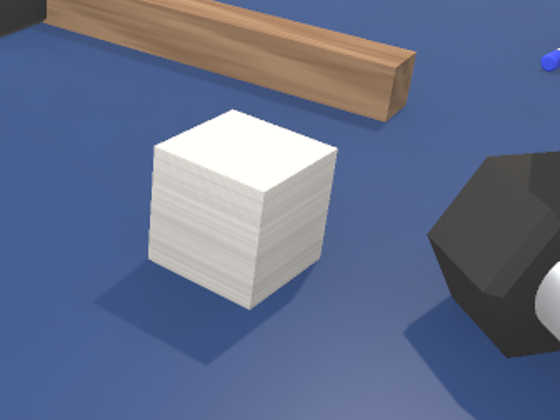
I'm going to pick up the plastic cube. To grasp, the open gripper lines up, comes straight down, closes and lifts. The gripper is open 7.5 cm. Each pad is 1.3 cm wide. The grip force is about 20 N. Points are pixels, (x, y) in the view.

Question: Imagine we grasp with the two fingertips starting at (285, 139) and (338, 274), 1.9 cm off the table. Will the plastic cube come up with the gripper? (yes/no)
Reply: no
